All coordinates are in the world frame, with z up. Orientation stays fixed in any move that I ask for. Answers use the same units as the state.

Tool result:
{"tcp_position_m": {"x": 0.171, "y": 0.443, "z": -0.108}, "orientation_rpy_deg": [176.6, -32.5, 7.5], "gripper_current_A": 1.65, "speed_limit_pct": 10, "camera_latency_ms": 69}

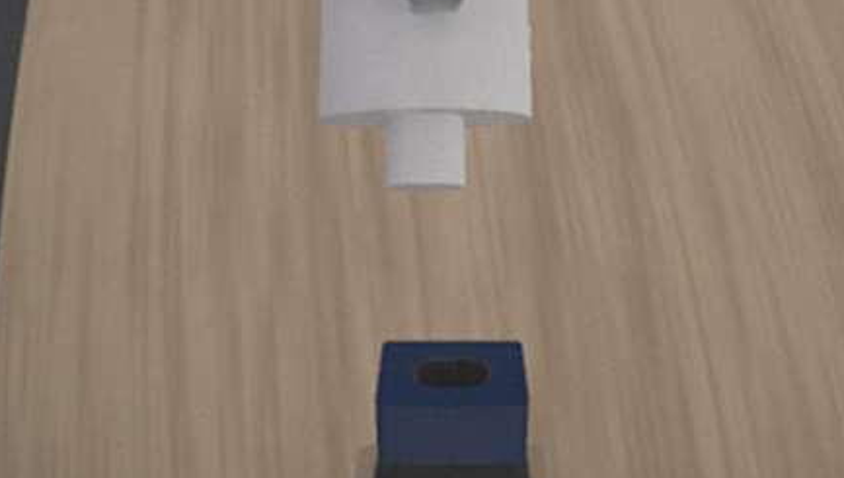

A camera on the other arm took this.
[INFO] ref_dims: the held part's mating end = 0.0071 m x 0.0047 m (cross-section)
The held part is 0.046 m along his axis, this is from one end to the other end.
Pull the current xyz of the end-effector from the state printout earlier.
{"x": 0.171, "y": 0.443, "z": -0.108}

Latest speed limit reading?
10%

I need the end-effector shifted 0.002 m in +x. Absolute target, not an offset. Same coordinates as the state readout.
{"x": 0.173, "y": 0.443, "z": -0.108}
